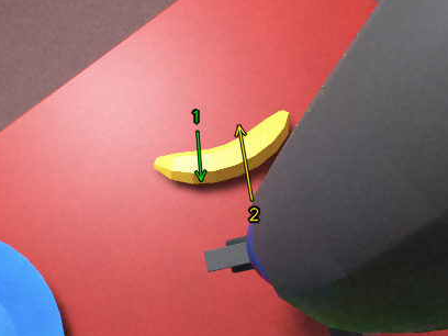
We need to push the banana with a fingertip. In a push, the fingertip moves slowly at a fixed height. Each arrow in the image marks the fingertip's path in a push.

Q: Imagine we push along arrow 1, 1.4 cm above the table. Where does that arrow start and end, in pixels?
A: From [197, 131] to [201, 180]

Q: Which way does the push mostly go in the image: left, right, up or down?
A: down

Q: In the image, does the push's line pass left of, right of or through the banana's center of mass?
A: Left of it

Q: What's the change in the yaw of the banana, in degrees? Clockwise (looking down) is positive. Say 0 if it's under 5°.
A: -34
